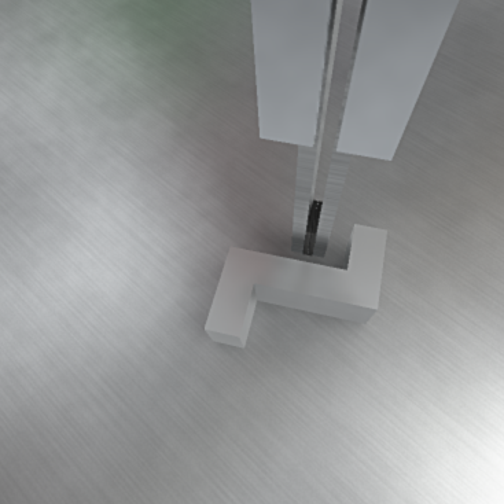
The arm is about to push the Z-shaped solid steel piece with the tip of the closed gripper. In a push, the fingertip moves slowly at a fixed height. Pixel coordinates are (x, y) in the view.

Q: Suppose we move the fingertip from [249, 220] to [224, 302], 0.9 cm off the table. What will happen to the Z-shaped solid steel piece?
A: It slides, and turns counterclockwise by about 35° (seen from above).
